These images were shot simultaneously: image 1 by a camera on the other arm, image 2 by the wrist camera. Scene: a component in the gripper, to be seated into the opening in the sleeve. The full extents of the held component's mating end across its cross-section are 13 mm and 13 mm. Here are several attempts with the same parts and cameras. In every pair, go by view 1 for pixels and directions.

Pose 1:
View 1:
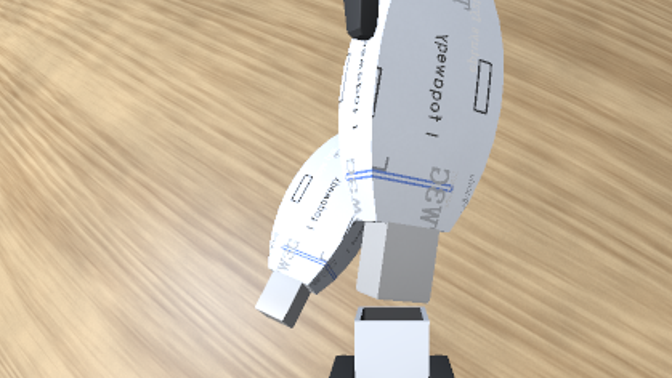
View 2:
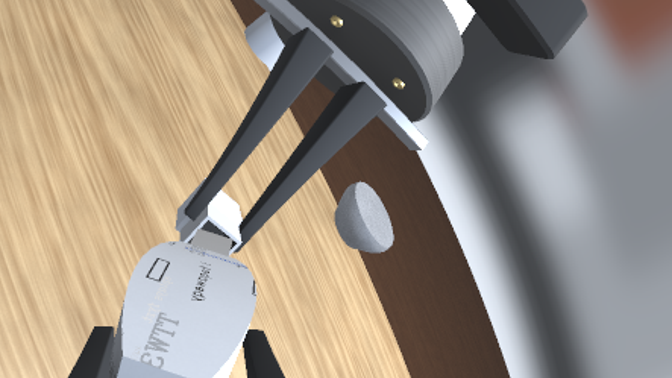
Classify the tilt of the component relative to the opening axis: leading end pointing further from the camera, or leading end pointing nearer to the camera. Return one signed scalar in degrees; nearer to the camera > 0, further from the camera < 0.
+4
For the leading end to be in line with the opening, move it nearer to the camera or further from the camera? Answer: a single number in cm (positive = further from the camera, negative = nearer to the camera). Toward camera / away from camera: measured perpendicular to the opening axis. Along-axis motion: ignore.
-0.01
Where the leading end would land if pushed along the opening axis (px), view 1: (391, 313)

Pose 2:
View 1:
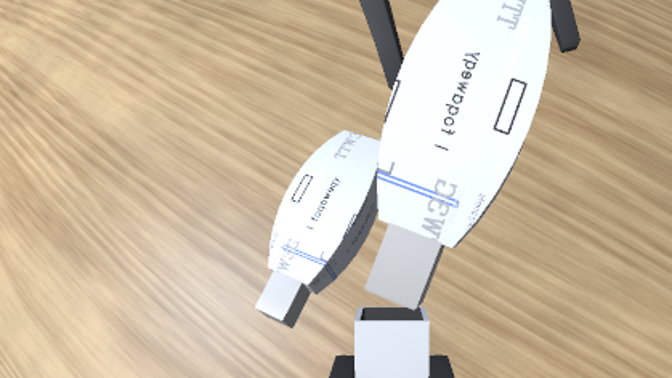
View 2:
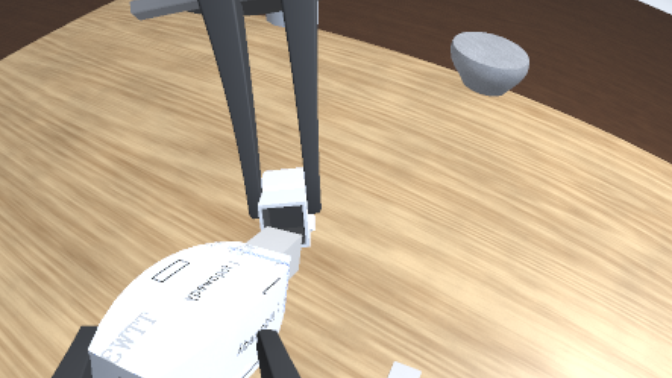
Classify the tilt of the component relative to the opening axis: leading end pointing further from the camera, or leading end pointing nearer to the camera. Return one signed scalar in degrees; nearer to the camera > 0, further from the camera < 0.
-1
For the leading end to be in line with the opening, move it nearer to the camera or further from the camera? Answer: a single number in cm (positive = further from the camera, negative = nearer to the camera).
-0.66
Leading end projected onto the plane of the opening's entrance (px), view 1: (394, 307)

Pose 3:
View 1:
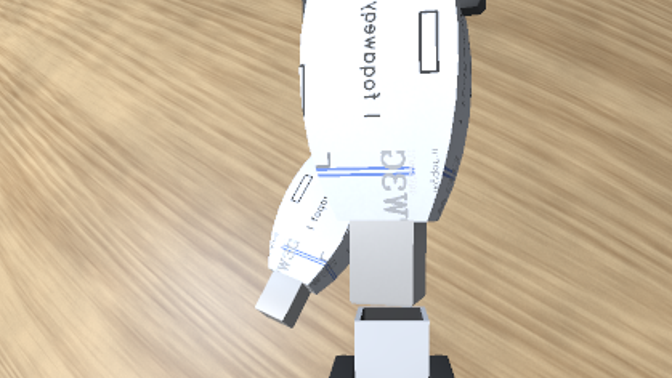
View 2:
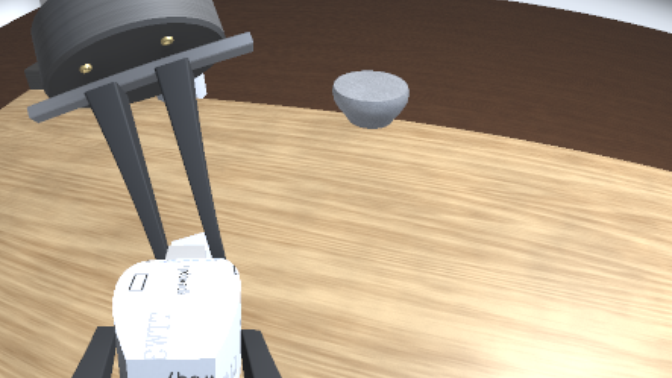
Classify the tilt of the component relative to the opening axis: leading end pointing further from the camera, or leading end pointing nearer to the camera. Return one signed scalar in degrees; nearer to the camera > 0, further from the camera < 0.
+1
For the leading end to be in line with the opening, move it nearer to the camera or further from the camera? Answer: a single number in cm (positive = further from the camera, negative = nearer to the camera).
+1.16
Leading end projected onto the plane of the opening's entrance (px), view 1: (389, 324)
